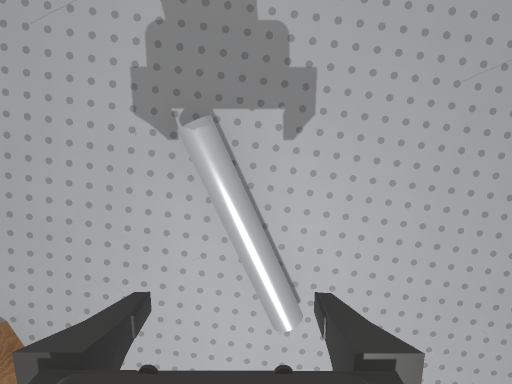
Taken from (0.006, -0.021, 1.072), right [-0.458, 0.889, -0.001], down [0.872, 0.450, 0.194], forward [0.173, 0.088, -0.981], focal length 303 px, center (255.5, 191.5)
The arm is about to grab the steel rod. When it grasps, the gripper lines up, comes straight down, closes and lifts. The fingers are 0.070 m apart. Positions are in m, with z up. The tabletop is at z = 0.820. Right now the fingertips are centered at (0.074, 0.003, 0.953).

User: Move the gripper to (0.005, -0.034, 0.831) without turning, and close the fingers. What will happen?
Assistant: A finger hits the steel rod on the way in.

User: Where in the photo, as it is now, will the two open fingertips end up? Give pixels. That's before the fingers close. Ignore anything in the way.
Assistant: (196, 123) and (287, 123)

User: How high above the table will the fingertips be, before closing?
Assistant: 0.011 m
